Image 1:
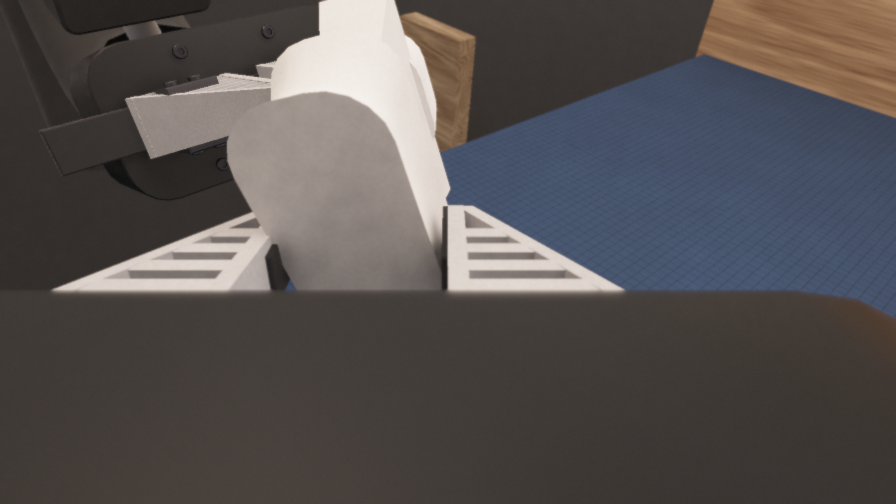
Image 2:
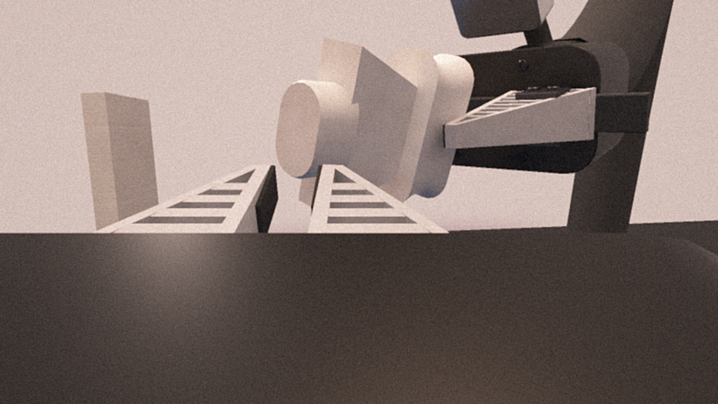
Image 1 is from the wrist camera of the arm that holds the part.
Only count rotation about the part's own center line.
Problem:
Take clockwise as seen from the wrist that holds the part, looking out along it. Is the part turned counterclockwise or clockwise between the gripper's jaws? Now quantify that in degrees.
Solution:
counterclockwise, 14°
